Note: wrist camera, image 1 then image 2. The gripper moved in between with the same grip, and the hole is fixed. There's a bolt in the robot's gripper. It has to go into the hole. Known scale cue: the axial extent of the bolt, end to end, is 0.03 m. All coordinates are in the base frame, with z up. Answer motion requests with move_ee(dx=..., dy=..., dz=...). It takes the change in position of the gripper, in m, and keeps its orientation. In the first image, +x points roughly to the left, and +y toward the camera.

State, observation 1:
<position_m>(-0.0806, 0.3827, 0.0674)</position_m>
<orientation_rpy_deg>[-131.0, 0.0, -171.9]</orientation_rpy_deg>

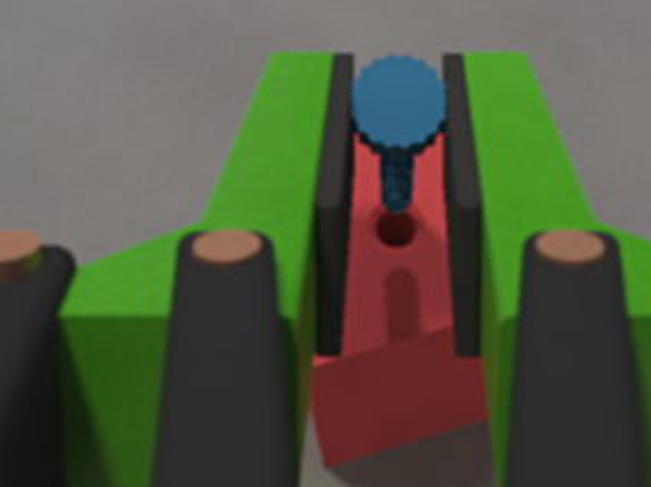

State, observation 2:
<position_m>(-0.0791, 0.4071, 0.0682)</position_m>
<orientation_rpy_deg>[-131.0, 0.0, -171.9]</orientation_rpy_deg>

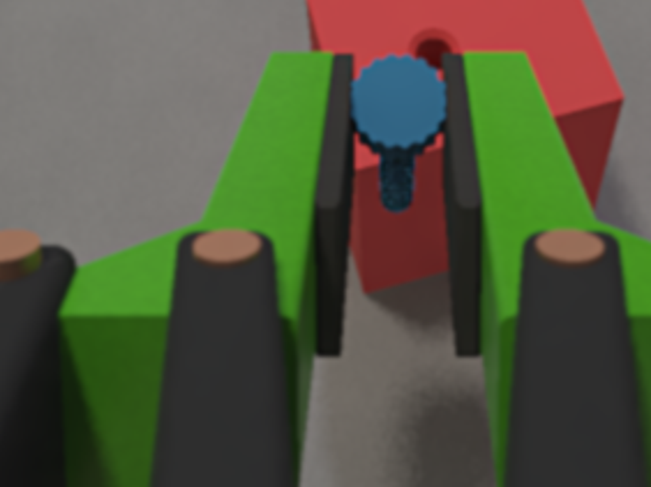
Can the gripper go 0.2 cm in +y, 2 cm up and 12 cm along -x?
move_ee(dx=-0.1200, dy=0.0020, dz=0.0200)
